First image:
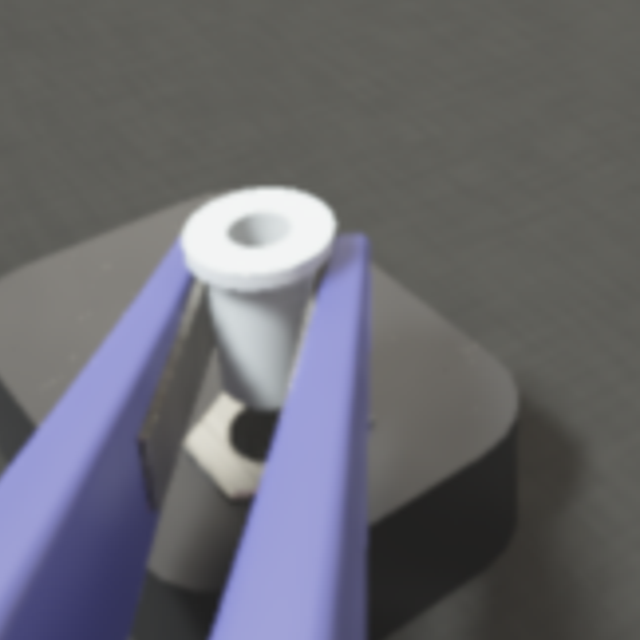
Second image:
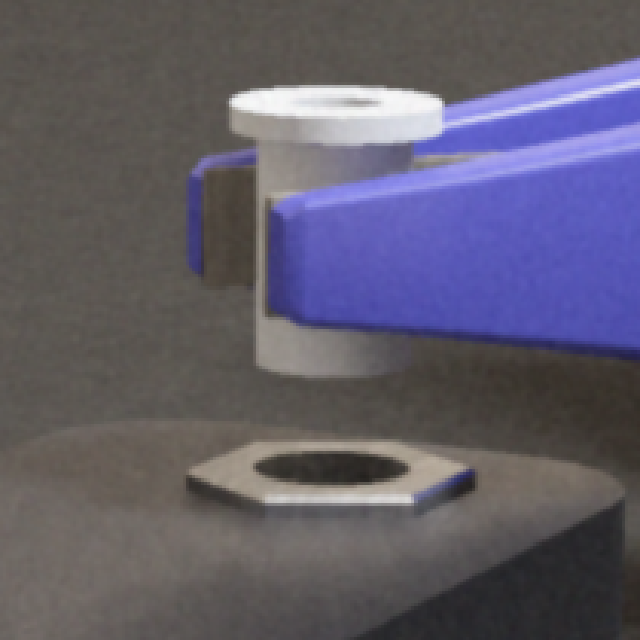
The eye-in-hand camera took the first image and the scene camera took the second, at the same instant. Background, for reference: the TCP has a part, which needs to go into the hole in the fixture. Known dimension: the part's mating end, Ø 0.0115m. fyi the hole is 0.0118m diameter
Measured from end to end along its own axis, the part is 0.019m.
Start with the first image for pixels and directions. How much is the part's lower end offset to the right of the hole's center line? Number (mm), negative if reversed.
0.0
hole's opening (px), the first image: [278, 427]
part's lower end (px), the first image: [272, 373]
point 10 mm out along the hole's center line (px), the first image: [271, 359]
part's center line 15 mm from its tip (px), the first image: [262, 263]
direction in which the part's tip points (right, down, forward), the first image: [-0.01, 0.90, 0.45]
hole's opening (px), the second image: [331, 468]
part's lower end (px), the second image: [334, 362]
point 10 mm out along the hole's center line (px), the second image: [333, 336]
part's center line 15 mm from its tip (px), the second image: [335, 161]
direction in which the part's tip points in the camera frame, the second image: [-0.01, 0.99, 0.17]
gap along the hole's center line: 8.0 mm
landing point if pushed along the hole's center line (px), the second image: [332, 468]
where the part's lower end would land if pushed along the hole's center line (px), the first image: [278, 428]
